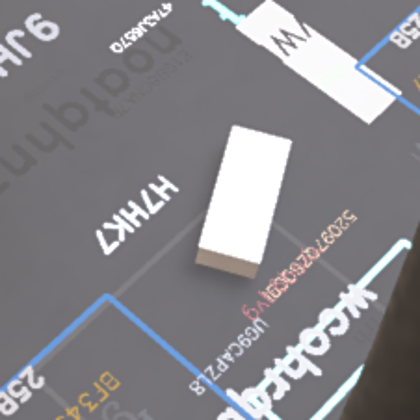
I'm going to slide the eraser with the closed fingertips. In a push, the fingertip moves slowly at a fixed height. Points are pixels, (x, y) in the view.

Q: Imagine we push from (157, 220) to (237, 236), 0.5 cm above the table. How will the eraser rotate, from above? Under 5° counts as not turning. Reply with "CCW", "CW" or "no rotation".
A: CCW

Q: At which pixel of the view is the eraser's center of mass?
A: (243, 200)

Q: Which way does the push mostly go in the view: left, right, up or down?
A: right
